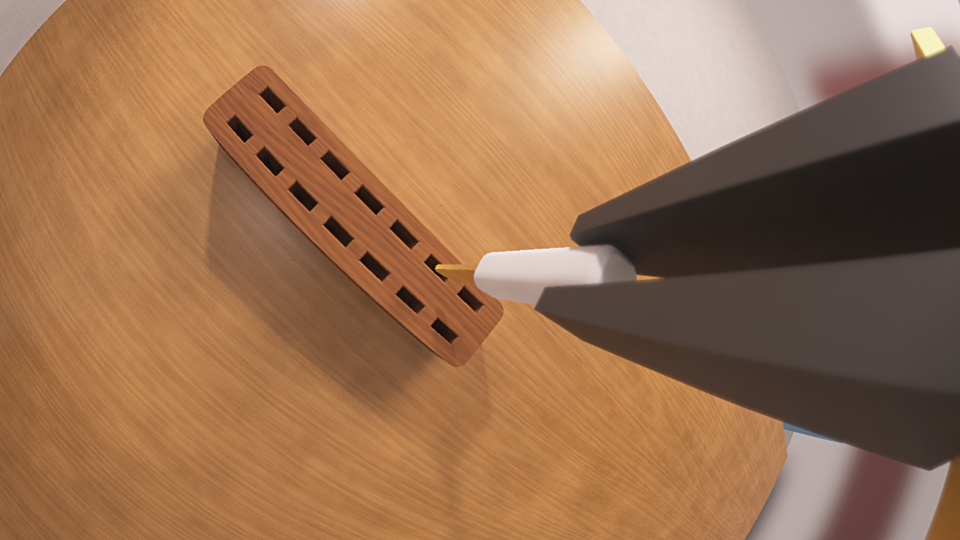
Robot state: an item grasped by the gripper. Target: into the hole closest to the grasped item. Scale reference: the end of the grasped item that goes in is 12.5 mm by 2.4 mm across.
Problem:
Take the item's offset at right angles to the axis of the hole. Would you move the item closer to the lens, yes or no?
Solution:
No

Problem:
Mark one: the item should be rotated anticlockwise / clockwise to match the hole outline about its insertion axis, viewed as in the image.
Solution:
clockwise

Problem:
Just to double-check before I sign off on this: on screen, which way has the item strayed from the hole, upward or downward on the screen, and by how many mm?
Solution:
Downward, 2.1 mm

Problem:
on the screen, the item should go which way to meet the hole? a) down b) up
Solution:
b
